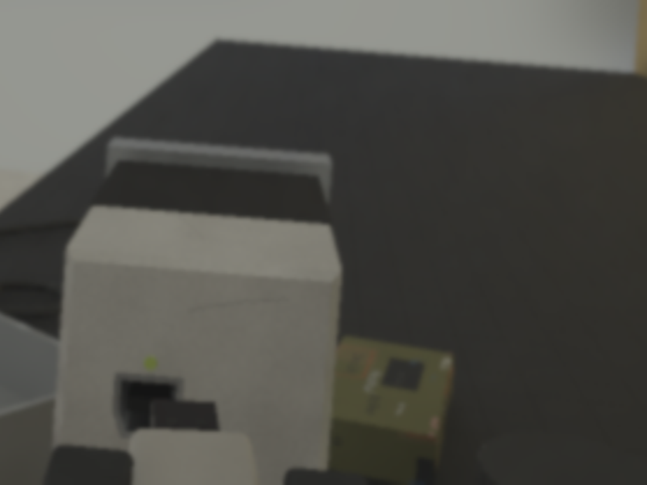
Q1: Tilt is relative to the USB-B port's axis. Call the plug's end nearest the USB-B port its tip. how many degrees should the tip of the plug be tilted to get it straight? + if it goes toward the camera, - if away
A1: -3.8°
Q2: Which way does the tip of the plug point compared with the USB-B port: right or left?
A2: Left
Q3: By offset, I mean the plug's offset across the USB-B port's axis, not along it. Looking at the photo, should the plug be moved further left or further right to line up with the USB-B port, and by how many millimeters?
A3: Further left, 5.1 mm
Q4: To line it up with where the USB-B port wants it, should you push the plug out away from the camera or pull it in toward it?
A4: Push out
